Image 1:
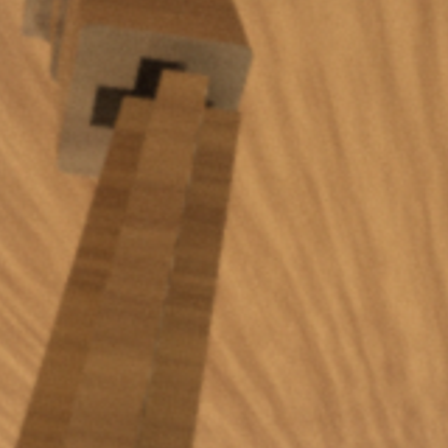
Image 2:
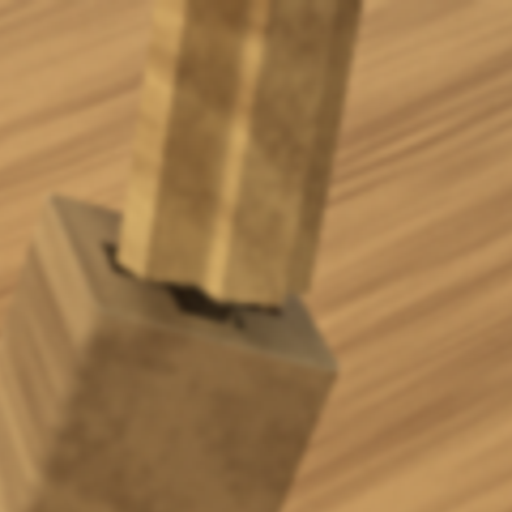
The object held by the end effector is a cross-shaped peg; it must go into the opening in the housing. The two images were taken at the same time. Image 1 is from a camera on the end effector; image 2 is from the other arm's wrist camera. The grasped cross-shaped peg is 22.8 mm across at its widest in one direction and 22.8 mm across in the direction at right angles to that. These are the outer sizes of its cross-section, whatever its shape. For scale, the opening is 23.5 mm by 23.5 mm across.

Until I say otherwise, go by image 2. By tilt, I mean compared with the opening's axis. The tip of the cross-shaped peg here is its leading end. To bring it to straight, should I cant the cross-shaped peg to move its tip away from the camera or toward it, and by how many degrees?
Tip away from the camera, 8°
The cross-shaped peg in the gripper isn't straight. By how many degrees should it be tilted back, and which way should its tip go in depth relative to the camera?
8°, tip away from the camera
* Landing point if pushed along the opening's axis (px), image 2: (205, 299)
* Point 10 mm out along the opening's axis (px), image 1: (155, 138)
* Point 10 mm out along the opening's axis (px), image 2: (219, 206)
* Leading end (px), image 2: (213, 278)
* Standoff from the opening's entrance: 3.0 mm
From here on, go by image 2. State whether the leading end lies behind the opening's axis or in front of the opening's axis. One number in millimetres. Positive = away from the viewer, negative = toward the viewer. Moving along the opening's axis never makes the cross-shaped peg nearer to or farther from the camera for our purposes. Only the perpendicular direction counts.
-5.0
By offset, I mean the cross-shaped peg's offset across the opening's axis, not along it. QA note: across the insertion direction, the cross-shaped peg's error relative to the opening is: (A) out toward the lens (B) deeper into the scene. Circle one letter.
A
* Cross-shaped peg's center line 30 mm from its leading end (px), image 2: (255, 26)
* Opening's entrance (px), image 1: (151, 113)
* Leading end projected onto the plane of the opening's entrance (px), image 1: (179, 115)
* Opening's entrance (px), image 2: (192, 279)
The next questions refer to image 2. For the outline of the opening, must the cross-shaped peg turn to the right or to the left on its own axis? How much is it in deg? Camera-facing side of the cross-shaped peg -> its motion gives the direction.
Left, 7 degrees
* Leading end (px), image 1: (180, 122)
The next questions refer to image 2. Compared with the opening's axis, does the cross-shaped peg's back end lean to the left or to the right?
Left
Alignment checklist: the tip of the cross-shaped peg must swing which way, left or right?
left
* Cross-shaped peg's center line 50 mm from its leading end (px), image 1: (140, 300)
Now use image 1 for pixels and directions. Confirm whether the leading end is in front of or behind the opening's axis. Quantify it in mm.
Behind, 1.5 mm
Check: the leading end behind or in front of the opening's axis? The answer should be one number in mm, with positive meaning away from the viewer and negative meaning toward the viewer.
1.5
